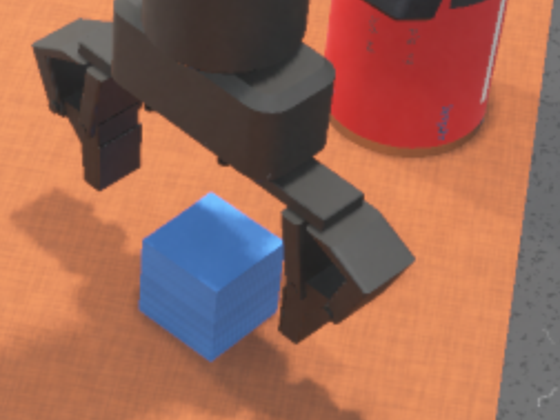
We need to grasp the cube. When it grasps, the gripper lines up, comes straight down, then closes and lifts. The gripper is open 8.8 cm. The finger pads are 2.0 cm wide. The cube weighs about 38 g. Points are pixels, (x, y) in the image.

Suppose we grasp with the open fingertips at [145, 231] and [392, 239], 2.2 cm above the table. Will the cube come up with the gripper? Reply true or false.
false
